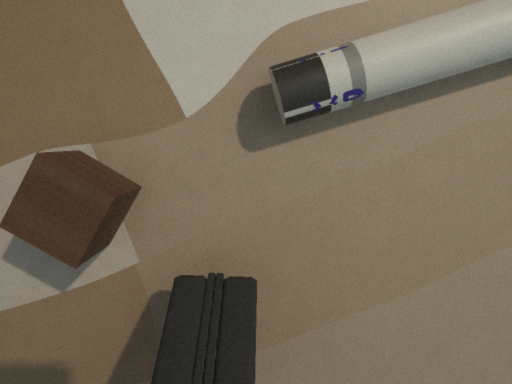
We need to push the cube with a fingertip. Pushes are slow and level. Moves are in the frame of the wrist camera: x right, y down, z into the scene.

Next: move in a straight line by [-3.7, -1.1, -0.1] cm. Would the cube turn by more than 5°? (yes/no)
yes

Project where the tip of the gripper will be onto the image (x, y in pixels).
[80, 245]

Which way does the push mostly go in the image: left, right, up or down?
left
